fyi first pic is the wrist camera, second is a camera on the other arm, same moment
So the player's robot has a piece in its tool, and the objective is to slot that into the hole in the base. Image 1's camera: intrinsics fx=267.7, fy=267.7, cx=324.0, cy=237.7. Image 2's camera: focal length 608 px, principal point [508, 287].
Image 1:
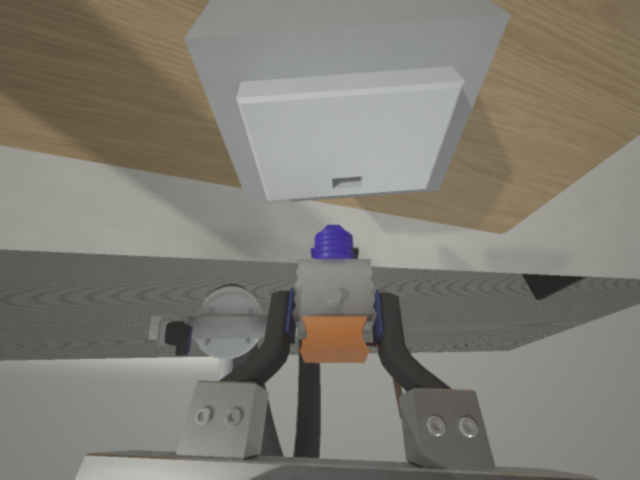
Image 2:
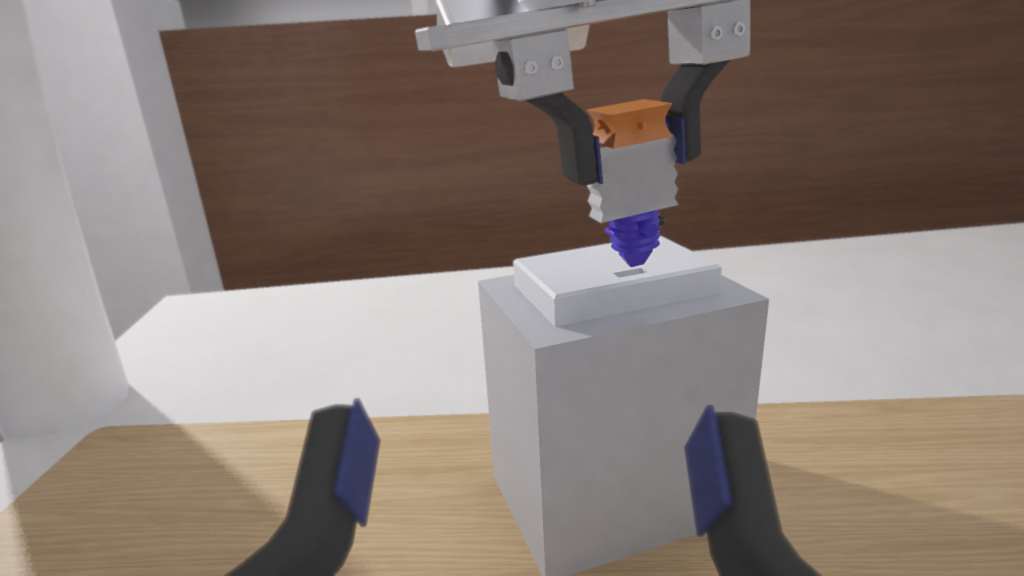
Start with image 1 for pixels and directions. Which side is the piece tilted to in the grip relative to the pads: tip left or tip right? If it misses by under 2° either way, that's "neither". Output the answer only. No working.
neither
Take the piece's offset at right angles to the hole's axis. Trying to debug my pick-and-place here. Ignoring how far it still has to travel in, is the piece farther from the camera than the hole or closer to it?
Farther
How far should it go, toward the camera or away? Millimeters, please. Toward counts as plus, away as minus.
+15.6 mm
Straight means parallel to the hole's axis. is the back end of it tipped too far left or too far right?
left
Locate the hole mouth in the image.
[347, 182]
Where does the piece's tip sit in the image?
[333, 225]
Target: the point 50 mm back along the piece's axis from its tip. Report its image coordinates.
[334, 340]
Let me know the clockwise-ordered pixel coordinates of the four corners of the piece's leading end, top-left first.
[327, 224], [339, 224], [339, 227], [327, 227]
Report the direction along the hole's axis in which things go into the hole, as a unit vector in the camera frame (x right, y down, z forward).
[-0.06, -0.80, 0.59]
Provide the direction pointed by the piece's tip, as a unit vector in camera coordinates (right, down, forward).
[0.01, -0.81, 0.59]
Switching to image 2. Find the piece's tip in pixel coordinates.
[636, 265]
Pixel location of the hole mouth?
[630, 272]
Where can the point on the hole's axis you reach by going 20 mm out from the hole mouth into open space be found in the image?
[631, 223]
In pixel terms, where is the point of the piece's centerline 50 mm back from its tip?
[629, 123]
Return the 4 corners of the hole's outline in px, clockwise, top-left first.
[612, 273], [641, 267], [648, 272], [619, 277]
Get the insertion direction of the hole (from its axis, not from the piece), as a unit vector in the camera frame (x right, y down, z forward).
[0.06, 0.93, 0.37]
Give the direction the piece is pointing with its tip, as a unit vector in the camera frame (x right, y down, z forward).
[0.13, 0.91, 0.40]
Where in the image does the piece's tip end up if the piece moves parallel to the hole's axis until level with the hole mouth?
[635, 290]
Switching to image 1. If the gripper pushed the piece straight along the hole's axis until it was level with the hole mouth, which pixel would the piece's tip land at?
[331, 210]
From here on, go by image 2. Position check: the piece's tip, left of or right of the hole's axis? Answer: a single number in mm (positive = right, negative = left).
2.1
